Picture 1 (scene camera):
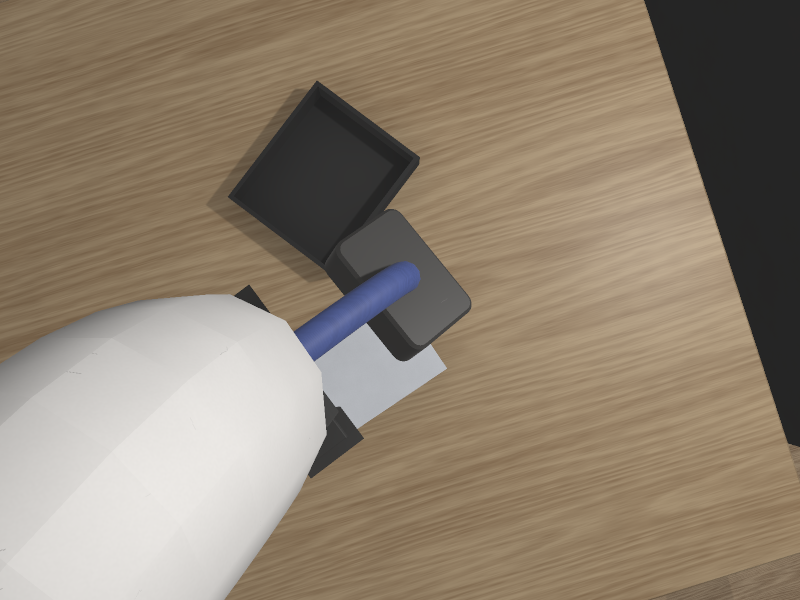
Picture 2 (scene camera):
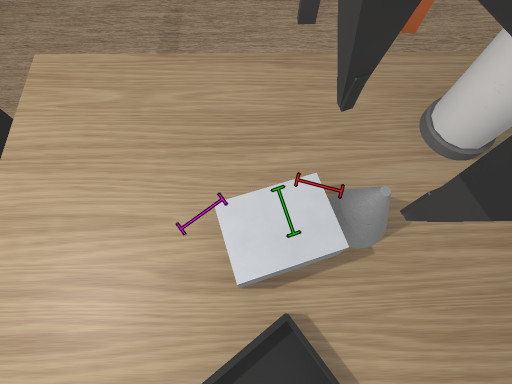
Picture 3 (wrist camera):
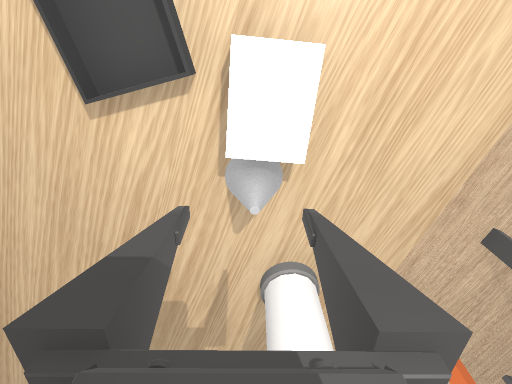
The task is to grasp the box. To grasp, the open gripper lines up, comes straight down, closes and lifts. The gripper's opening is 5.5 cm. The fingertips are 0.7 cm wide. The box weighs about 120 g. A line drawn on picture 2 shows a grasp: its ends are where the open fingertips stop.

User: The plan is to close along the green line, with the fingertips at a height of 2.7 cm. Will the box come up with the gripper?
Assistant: No.
